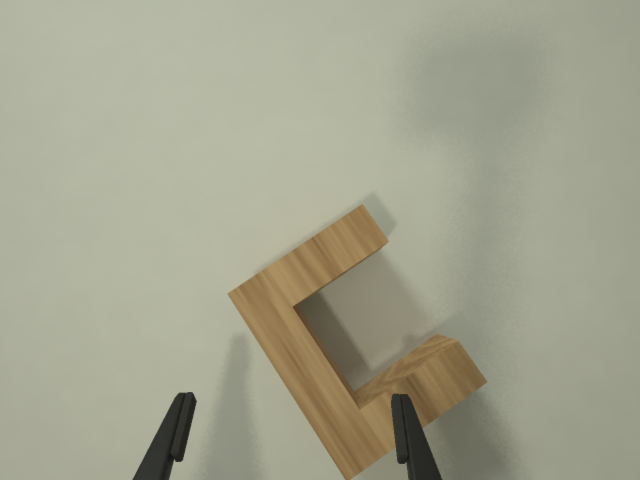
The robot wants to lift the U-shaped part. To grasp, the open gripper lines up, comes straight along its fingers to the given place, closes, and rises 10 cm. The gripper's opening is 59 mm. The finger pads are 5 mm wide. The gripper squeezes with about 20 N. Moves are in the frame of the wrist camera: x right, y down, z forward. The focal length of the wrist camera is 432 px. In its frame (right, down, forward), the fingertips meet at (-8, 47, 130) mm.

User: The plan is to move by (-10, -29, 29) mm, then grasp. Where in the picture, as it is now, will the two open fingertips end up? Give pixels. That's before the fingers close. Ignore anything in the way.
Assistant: (191, 288) and (351, 289)

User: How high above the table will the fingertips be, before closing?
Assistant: 17 mm

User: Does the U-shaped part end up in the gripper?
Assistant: Yes.
